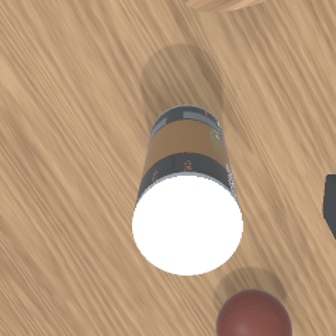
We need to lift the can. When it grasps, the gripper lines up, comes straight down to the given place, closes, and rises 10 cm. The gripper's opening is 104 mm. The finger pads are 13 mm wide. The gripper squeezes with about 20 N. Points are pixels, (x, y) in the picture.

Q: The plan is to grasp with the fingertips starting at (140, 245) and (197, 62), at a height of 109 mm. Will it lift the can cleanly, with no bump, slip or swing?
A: No.
